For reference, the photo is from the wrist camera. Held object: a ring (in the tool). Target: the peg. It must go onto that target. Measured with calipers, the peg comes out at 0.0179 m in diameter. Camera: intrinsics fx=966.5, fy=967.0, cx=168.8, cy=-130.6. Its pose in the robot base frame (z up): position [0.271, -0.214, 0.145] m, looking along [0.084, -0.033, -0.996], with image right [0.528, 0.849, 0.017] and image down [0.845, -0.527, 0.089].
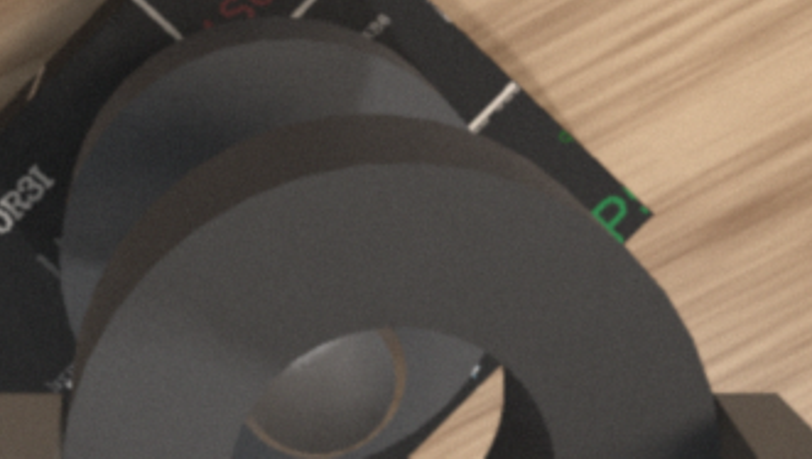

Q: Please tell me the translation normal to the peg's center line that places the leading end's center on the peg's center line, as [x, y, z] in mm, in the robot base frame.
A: [-1.9, -3.1, 0.0]
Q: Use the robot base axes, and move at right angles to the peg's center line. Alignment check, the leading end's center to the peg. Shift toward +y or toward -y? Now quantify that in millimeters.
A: 3.1 mm -y
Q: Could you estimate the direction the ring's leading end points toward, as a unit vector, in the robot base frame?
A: [0.00, -0.01, -1.00]
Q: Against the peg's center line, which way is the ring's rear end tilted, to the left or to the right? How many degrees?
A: 0.4 degrees right
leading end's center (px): (361, 394)
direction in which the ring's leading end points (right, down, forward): [-0.02, -0.09, 1.00]
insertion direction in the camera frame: [-0.02, -0.09, 1.00]
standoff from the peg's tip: 2.0 mm
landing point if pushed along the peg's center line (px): (356, 381)
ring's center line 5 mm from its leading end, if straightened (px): (372, 428)
